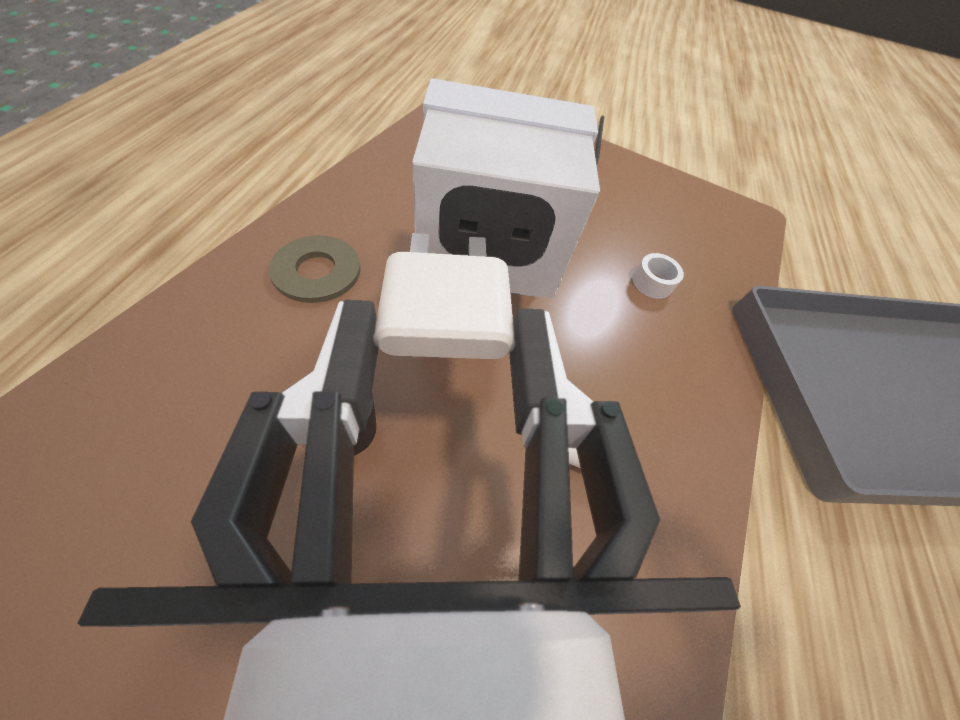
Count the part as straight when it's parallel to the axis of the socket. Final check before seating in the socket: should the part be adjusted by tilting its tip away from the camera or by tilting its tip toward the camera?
It should be adjusted by tilting its tip 4.0° toward the camera.

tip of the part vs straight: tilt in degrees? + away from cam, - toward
+4.0°

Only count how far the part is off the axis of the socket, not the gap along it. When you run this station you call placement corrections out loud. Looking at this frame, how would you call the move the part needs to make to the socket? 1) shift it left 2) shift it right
2

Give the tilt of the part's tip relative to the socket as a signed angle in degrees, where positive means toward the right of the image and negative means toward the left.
-5.2°

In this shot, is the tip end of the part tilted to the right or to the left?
It's tilted to the left.
